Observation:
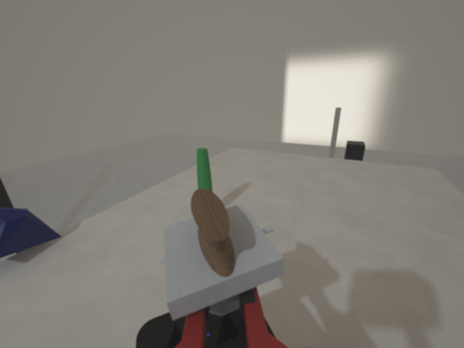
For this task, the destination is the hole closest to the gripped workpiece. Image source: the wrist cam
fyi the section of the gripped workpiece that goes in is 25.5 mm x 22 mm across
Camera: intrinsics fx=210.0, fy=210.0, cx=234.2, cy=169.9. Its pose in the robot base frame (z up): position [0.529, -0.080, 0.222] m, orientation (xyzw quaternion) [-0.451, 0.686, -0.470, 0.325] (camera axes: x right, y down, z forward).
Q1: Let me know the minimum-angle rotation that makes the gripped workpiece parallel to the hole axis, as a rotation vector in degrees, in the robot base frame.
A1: [6, 0, 0]
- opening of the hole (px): [232, 324]
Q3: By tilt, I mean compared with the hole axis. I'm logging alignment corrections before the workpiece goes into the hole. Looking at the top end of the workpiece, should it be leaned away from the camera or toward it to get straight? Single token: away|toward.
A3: away
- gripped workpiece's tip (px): [228, 308]
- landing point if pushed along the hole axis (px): [228, 316]
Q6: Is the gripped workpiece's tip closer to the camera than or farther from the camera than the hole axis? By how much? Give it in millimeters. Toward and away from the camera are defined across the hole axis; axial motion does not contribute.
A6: 5.1 mm farther
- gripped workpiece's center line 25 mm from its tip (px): [222, 280]
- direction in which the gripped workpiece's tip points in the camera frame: [0.13, 0.92, 0.38]
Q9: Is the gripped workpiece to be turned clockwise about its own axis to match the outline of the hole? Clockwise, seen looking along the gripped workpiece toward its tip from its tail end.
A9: no
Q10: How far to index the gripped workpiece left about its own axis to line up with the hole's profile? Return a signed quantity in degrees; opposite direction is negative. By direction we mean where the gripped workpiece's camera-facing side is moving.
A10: -4
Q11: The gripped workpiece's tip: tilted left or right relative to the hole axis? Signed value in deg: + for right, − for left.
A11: +6
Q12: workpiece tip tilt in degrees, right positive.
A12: 6
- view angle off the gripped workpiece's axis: 35 deg
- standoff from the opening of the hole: 8.2 mm
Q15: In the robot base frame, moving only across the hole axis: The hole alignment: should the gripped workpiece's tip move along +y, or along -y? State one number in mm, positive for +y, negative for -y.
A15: -0.2
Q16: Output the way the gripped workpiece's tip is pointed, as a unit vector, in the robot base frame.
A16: [-0.01, -0.11, -0.99]
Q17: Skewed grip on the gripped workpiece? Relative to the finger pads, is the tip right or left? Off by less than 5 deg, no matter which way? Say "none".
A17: right
